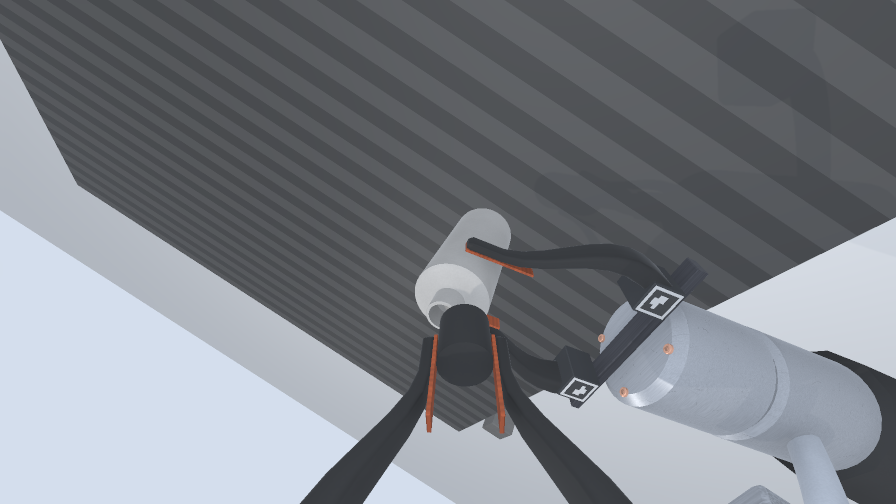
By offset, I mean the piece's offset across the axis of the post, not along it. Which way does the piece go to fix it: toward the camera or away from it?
Away from the camera, 6.0 mm.
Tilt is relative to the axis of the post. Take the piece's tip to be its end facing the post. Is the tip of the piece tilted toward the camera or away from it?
away
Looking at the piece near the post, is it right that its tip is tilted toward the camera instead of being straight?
No
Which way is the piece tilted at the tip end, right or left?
Left
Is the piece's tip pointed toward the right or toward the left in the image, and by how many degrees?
Toward the left, 13°
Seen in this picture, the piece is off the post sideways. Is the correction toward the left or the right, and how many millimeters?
Toward the left, 9.6 mm
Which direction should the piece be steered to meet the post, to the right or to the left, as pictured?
It should be steered to the left.
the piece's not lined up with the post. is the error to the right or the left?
to the right
